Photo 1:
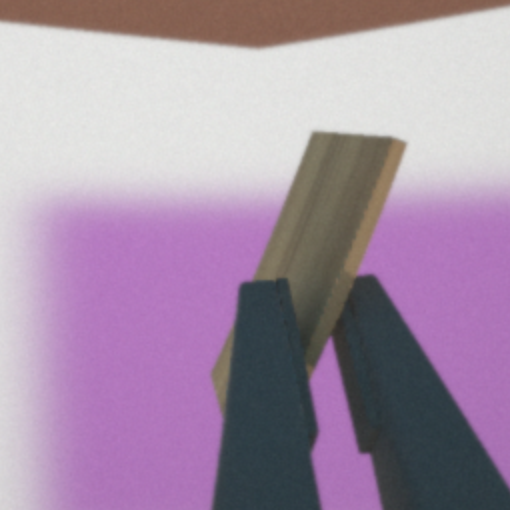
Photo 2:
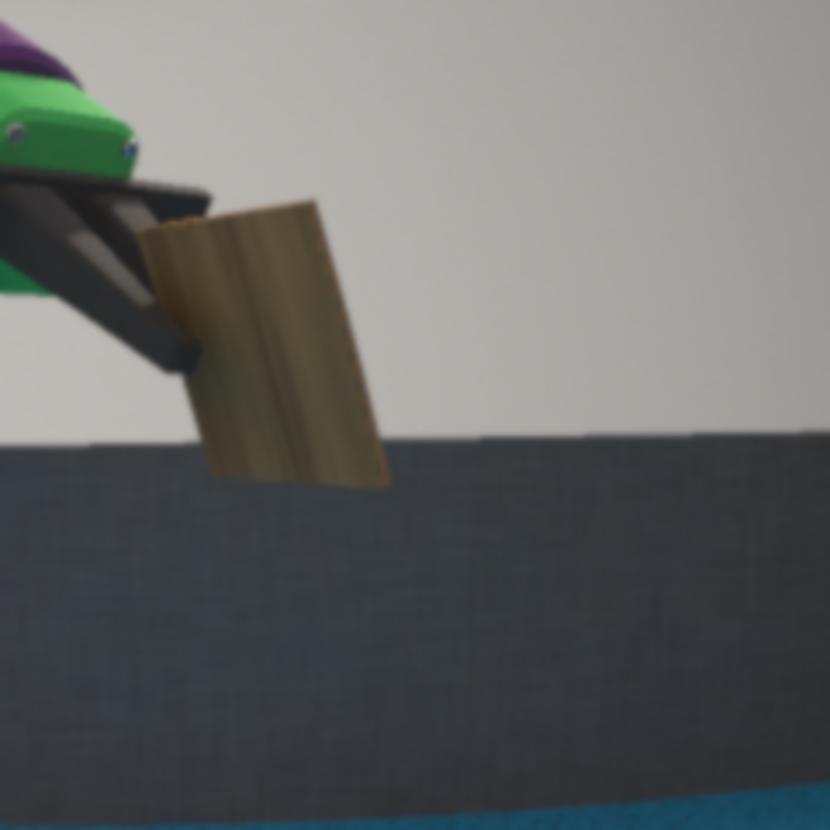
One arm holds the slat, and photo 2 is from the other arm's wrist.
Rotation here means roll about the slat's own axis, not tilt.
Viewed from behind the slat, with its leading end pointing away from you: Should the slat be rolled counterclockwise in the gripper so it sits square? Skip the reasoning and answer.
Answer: Yes
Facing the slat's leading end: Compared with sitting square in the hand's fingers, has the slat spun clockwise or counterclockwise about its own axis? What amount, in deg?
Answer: Counterclockwise, 22°
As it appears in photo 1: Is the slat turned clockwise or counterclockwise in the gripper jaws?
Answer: Clockwise
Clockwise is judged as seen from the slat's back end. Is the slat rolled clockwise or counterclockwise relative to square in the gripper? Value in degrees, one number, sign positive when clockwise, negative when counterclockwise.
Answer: 22
